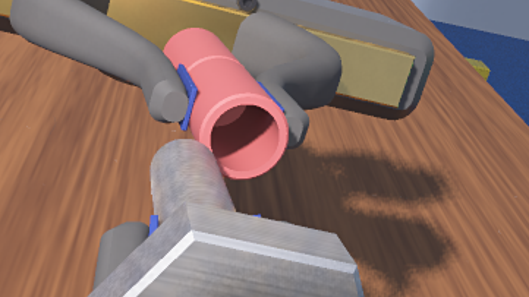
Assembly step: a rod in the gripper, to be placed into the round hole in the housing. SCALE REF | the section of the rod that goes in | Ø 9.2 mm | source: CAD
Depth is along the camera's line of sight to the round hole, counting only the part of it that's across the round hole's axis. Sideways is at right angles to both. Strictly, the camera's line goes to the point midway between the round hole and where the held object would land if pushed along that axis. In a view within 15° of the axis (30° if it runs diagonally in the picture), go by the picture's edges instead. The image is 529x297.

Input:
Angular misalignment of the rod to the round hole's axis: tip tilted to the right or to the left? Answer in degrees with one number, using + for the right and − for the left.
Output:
+2
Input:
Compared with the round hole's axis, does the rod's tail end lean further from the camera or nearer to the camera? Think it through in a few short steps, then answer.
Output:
Tip at (183,171)
30 mm back along its center line: (207,265)
If it were straight, that would be at (224,279)
The difference has a component of 19.6 px nearer to the camera
At about 8.9 px/mm, that's 19.6 / 8.9 = 2.2 mm
Its tail end leans asin(2.2 / 30) = 4° that way, so its tip points further from the camera
Final answer: nearer
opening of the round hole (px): (244,138)
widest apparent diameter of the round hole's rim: 71 px
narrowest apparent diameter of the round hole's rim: 65 px
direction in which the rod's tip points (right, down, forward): [-0.12, -0.26, 0.96]
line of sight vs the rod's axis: 19°
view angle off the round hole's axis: 22°
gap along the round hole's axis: 2.0 mm
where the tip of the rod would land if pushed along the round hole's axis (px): (182,166)
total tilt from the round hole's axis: 5°
